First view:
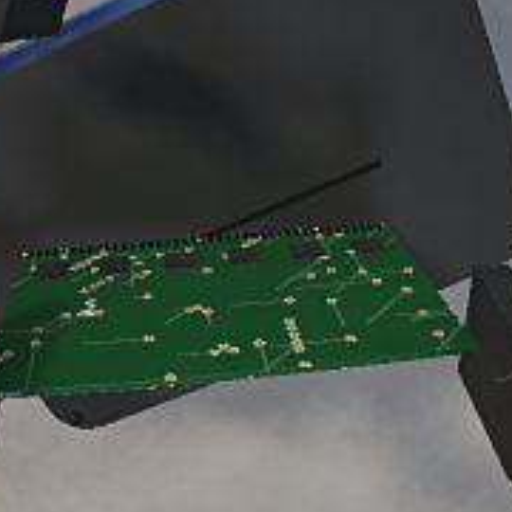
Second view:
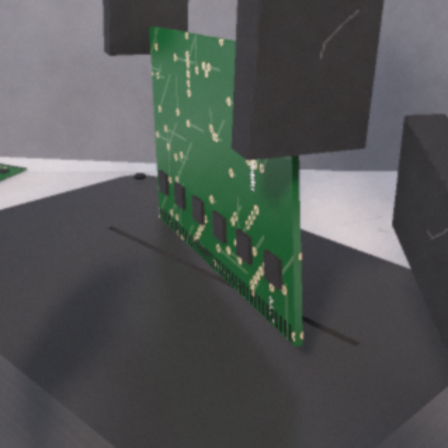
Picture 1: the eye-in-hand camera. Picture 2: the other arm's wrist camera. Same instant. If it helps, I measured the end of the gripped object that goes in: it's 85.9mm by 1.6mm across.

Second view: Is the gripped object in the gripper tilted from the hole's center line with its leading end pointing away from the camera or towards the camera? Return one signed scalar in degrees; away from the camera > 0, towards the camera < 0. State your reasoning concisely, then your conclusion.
If it were straight, the gripped object would be seen about 64° from end-on
It's seen about 67° from end-on
Its back end leans 67 - 64 = 3° away from the camera, so its leading end points towards the camera
So: -3

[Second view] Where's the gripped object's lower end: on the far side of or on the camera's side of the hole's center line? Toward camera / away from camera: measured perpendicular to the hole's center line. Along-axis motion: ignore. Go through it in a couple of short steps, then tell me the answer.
The second view: leading end at (215, 268), hole at (213, 276)
The first view: leading end at (206, 239), hole at (213, 234)
Let g be the gap along the axis, d the offset away from the second view's camera, and s the offset to the right in the second view
s ≈ 0.4 mm
In the second view it looks 2.0 mm out along the axis: 0.9 g + 0.44 d = 2.0
In the first view it looks -1.8 mm across the axis (right is positive): 0.92 d - 0.4 s = -1.8
Solving: g = 3.1 mm, d = -1.8 mm
So: camera's side

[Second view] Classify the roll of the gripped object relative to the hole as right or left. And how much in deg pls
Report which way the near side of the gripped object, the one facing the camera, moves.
22 degrees left

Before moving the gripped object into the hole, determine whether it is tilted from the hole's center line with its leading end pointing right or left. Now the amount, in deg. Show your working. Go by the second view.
Leading end at (215, 268)
50 mm back along its center line: (207, 65)
If it were straight, that would be at (217, 67)
The difference has a component of 10.4 px left
At about 4.33 px/mm, that's 10.4 / 4.33 = 2.4 mm
Its back end leans asin(2.4 / 50) = 3° that way, so its leading end points right
So: 3 degrees right

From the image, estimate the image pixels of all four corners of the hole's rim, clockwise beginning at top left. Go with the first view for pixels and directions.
(61, 297), (373, 161), (376, 169), (65, 303)

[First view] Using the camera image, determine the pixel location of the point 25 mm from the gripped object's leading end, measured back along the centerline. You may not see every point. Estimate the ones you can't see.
(216, 288)

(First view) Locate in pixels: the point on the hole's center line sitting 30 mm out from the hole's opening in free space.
(218, 296)

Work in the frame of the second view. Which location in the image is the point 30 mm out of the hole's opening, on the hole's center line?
(214, 160)

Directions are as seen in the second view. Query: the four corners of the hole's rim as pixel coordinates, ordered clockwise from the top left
(110, 229), (115, 227), (354, 339), (348, 343)

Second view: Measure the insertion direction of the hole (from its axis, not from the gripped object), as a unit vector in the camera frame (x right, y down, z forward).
[-0.01, 0.97, 0.24]

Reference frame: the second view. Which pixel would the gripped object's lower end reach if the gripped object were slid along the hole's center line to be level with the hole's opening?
(215, 279)

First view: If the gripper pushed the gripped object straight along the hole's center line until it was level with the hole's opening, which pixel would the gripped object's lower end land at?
(205, 233)
